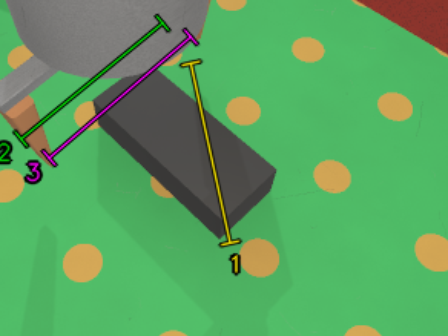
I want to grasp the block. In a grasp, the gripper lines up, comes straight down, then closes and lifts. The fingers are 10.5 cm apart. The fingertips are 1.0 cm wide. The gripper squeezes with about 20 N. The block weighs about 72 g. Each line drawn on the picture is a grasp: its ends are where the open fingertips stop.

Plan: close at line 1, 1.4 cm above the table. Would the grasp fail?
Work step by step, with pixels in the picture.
Open fingertips: (190, 63) and (230, 243)
Way in: clear.
The fingers overlap it by 1.0 cm from their tips.
Width at the pads: 6.5 cm
Once gripped, the pads press on it about 15° from head-on.
Weight: about 72 g
Center of mass: (181, 145), 1.9 cm horizontally from the middle of where it's gripped
The pads can hold that.
Answer: No
